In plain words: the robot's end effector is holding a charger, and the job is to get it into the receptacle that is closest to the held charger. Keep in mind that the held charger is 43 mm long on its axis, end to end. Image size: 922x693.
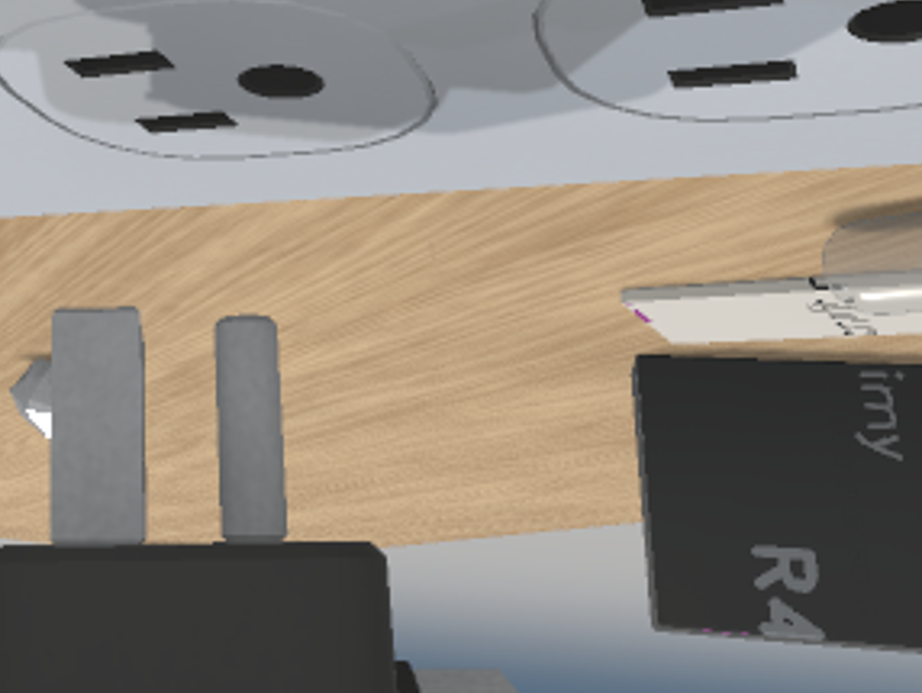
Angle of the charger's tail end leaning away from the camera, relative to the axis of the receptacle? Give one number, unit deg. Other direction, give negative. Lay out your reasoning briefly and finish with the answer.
If it were straight, the charger would be seen about 77° from end-on
It's seen about 82° from end-on
Its tail end leans 82 - 77 = 5° farther from the camera, so its tip points closer to the camera
Answer: 5

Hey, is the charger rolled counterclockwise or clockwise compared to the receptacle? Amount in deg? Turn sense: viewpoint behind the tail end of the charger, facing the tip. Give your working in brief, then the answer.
Across its tip, its midline runs from (61, 321) to (275, 317)
Matched to the receptacle, that would run from (73, 327) to (268, 311)
So it's rolled about 25° clockwise
Answer: Clockwise, 25°

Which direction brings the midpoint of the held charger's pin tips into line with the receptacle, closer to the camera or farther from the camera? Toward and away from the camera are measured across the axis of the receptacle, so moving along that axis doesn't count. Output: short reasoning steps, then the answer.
Tip at (168, 319), receptacle at (211, 89)
Gap along the axis ≈ 17.4 mm
Pushed straight in, it lands at (184, 105)
Its miss has a component of 18.2 px farther from the camera
Scale that way ≈ 4.59 px/mm
Offset = 18.2 / 4.59 = 4.0 mm
Answer: Closer

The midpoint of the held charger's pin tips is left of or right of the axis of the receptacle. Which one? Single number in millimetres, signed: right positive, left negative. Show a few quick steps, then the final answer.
Tip at (168, 319), receptacle at (211, 89)
Gap along the axis ≈ 17.4 mm
Pushed straight in, it lands at (184, 105)
Its miss has a component of 25.6 px left
Scale that way ≈ 12.35 px/mm
Offset = 25.6 / 12.35 = 2.1 mm
Answer: -2.1

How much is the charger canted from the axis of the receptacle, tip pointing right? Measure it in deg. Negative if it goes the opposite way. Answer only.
-6

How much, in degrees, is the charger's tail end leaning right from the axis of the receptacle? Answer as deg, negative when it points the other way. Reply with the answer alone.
6
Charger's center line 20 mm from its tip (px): (174, 612)
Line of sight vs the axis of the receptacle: 68°
